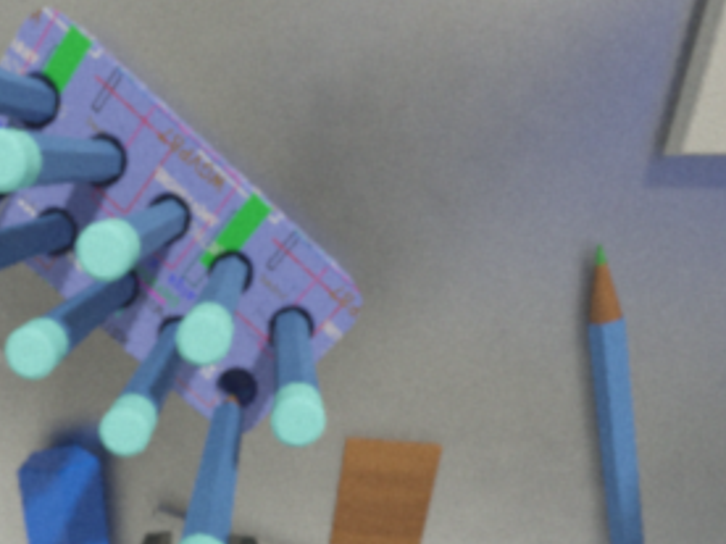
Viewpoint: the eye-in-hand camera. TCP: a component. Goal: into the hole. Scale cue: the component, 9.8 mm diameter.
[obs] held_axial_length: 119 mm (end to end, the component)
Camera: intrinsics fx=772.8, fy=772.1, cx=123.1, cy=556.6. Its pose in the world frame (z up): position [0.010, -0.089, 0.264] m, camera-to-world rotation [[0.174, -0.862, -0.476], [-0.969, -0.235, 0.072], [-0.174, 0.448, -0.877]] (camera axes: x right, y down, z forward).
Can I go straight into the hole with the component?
Yes. It's lined up and straight, so slide it straight in.

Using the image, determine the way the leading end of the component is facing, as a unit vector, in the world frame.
[0.00, 0.00, -1.00]

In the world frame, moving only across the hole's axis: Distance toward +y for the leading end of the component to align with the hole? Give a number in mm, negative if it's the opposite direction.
-1
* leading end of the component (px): [231, 396]
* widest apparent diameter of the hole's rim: 44 px
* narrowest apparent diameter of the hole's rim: 43 px
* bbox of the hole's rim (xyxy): [214, 367, 258, 410]
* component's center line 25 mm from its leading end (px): [227, 421]
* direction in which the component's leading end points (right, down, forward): [0.17, -0.45, 0.88]

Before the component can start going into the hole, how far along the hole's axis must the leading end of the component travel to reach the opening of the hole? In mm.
Unclear from nearly end-on: probably 0 to 20 mm. A side view would settle it.
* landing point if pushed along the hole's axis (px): [233, 389]
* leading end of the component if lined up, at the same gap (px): [234, 396]
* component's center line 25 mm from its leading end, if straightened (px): [227, 421]
